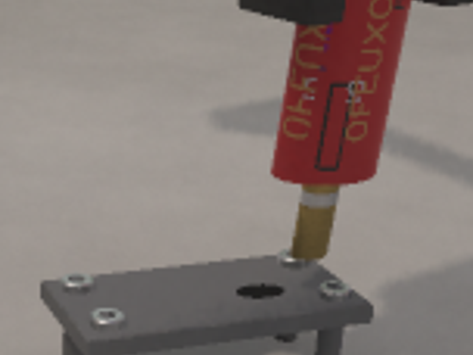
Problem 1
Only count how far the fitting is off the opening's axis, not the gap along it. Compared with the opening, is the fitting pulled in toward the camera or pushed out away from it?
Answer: Pushed out
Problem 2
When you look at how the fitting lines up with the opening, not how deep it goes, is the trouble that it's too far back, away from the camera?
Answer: Yes
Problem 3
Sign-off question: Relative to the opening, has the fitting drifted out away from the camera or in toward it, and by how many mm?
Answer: Out away from the camera, 3.9 mm
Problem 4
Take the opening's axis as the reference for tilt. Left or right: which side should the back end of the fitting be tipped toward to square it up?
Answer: Left
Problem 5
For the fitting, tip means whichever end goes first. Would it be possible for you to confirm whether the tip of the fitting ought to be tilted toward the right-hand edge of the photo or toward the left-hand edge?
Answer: It ought to be tilted toward the right-hand edge.
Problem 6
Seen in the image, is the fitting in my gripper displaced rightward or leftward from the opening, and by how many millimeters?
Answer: Rightward, 8.5 mm
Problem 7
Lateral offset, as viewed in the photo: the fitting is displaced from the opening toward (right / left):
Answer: Right
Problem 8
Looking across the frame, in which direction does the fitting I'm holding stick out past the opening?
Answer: To the right.
